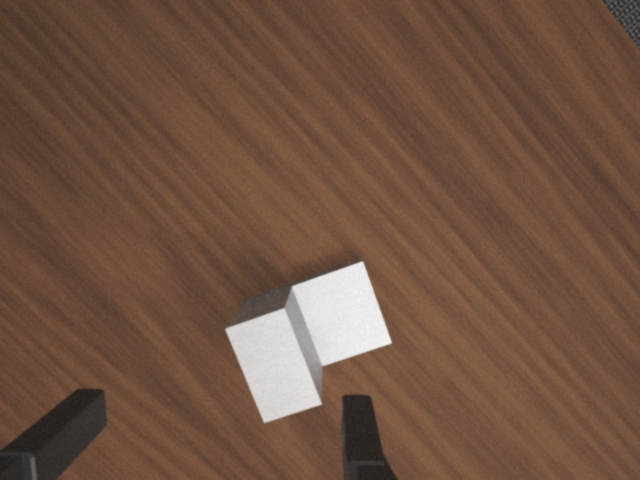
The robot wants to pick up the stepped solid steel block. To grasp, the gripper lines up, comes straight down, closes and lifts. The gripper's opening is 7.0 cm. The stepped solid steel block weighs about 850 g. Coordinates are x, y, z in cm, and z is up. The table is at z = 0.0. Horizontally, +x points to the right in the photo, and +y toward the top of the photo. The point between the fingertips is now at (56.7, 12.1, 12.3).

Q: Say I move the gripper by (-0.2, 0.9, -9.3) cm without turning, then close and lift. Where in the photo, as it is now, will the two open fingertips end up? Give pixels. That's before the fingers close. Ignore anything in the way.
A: (203, 290) and (331, 293)

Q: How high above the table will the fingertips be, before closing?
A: 3.0 cm

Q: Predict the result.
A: It slips out as the fingers close.

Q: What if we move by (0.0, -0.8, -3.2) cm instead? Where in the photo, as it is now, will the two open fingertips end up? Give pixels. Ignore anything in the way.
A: (157, 378) and (337, 381)

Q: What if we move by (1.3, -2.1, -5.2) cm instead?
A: (209, 382) and (366, 386)

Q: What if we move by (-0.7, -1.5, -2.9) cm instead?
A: (136, 399) and (318, 403)
